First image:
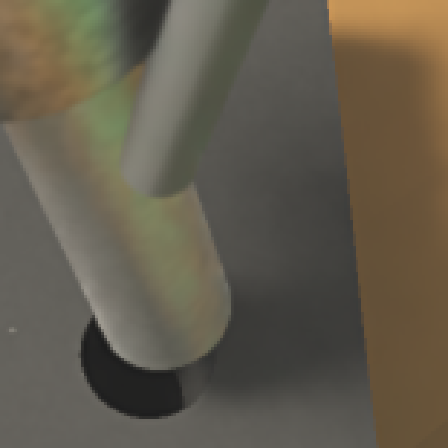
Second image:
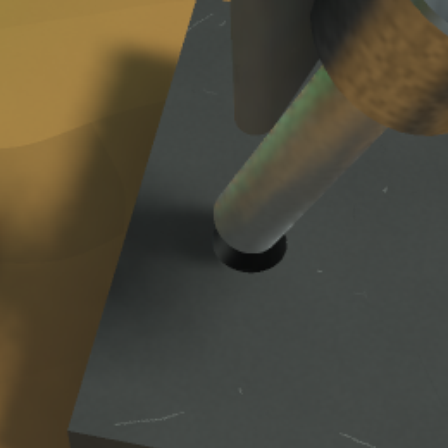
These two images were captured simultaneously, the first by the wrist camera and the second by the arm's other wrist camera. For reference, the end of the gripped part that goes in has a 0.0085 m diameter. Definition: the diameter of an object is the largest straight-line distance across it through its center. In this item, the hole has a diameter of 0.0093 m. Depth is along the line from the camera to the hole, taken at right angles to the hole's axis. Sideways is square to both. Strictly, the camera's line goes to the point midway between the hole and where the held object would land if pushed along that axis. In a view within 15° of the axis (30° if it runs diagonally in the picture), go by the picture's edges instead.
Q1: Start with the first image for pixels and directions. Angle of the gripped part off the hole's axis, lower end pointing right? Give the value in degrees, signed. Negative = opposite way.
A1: 22
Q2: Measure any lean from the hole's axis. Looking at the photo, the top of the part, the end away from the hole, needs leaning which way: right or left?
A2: right
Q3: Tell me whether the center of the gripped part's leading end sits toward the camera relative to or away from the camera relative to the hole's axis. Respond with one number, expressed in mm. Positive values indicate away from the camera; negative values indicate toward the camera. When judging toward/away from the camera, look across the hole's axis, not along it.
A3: 1.2
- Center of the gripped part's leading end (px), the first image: (166, 311)
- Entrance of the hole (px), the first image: (147, 354)
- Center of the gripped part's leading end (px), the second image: (247, 219)
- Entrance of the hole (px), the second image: (249, 241)
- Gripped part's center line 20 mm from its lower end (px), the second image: (316, 140)
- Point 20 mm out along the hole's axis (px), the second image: (261, 125)
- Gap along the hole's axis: 5.6 mm
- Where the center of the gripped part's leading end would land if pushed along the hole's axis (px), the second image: (244, 249)
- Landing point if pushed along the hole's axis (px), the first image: (151, 337)
